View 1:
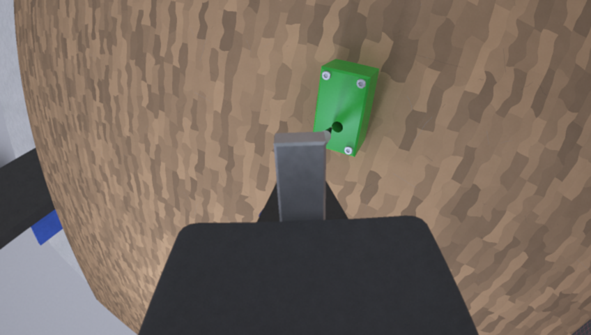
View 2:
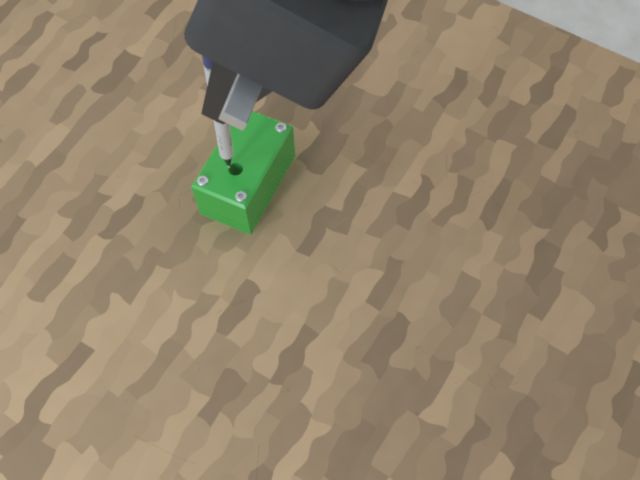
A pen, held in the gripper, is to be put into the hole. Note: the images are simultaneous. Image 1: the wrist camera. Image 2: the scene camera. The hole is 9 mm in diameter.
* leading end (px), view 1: [332, 126]
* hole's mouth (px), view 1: [337, 127]
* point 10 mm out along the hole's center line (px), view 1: [333, 131]
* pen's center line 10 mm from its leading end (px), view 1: [328, 131]
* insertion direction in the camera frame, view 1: [0.41, -0.46, 0.79]
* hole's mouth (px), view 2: [235, 169]
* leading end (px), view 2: [229, 167]
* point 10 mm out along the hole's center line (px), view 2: [233, 160]
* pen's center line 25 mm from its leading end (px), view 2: [225, 146]
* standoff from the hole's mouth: 0.2 mm
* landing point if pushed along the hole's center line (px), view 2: [229, 167]
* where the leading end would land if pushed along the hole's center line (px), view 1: [332, 126]
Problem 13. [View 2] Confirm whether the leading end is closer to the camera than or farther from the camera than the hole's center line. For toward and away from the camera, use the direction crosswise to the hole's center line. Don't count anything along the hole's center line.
farther
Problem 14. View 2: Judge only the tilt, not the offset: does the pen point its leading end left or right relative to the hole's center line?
left
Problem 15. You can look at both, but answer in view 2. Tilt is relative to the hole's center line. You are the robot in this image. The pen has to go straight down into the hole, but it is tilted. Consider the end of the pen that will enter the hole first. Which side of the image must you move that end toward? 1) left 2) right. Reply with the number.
2
